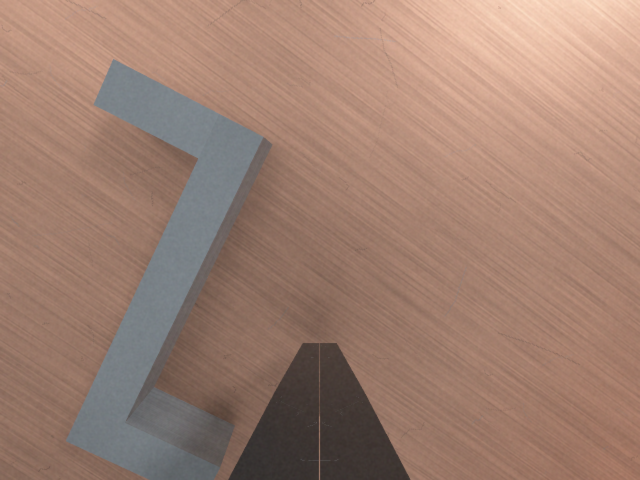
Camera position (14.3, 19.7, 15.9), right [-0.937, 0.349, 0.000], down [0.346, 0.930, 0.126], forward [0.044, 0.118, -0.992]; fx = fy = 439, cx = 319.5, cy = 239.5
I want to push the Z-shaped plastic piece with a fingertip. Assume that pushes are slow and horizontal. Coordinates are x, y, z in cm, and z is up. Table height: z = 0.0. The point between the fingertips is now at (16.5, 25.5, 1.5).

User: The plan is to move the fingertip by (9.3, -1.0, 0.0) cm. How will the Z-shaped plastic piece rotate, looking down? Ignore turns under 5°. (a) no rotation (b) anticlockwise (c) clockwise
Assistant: c

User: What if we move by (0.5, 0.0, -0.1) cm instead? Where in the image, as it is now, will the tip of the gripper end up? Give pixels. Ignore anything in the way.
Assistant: (306, 369)

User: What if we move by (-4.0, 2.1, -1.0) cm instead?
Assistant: (440, 369)

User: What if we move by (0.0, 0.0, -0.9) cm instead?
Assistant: (319, 355)
